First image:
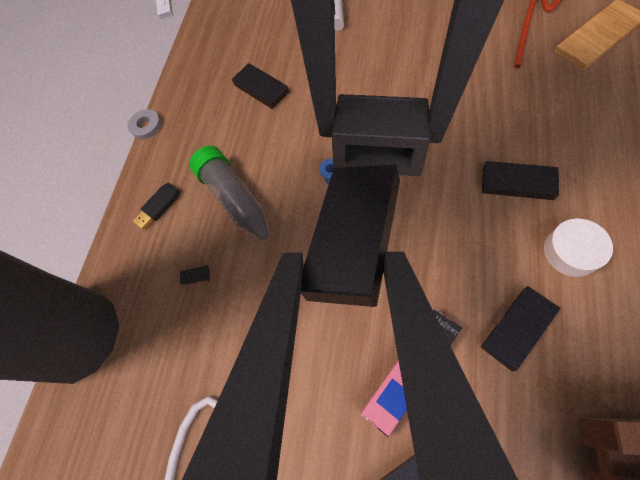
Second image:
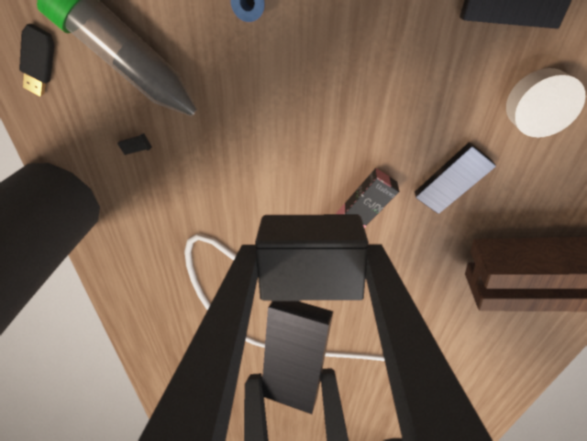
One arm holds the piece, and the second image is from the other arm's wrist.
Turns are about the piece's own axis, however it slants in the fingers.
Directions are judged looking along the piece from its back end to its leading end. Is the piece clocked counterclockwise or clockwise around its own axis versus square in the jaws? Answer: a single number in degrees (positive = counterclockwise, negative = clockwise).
16.3
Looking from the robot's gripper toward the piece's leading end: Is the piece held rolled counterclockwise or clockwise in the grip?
counterclockwise
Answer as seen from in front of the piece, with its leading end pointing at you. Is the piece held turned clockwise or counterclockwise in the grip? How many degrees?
clockwise, 16.3 degrees
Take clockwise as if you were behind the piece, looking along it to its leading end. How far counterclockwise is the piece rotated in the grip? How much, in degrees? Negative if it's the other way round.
16.3
